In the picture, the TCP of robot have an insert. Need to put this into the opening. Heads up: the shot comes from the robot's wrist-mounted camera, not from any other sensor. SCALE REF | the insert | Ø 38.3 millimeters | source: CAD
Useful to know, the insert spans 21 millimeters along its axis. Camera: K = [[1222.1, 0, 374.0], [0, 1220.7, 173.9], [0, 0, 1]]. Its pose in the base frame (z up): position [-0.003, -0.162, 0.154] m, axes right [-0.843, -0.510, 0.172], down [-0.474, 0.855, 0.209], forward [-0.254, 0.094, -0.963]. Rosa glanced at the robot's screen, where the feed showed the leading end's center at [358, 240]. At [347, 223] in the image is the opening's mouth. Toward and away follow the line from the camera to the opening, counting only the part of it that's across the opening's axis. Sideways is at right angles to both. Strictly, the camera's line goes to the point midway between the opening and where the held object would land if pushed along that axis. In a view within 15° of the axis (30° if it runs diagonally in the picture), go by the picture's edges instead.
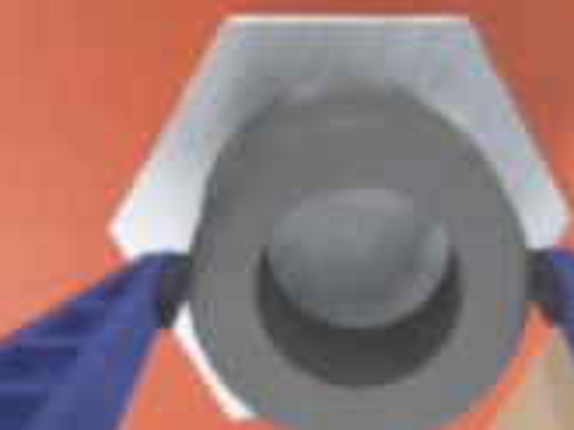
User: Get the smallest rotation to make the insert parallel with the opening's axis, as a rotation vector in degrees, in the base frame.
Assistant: [5, -8, 0]
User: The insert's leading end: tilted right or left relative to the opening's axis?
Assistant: Right
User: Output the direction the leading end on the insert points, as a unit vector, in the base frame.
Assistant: [-0.14, -0.08, -0.99]
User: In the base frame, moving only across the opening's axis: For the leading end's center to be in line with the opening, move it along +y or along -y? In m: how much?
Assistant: 0.0001 m +y
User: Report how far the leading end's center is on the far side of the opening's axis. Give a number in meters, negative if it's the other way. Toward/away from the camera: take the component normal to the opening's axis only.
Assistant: -0.0001
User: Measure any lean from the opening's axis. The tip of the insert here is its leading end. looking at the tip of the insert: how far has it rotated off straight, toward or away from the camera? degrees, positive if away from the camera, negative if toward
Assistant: +4.7°
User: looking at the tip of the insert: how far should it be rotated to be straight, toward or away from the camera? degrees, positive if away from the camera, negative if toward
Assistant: -4.7°
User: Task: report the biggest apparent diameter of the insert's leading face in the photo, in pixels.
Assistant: 305
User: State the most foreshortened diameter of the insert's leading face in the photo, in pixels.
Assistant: 292
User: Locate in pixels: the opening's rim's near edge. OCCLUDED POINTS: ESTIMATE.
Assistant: [271, 99]
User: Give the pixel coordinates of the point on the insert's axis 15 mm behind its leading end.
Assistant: [359, 275]
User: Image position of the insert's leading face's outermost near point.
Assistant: [280, 110]
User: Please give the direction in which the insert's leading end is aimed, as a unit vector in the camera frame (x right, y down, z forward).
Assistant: [-0.01, -0.21, 0.98]
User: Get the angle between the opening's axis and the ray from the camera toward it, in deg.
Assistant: 16.8
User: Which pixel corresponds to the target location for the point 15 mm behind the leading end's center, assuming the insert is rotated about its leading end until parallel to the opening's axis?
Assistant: [379, 275]
